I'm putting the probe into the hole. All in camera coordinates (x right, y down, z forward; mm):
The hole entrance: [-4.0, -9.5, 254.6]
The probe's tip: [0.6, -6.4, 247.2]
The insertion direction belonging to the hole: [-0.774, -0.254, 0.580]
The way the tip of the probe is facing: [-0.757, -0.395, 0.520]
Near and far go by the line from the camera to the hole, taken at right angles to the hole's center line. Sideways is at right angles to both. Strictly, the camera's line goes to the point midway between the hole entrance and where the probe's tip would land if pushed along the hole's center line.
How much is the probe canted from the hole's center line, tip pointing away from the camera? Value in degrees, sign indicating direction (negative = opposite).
-3.5

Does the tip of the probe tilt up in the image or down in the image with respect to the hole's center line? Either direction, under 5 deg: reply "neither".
Up

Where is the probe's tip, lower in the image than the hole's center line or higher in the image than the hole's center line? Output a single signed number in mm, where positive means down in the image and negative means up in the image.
1.4

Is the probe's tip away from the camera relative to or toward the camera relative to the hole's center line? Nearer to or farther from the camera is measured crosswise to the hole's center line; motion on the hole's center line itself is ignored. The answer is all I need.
Toward
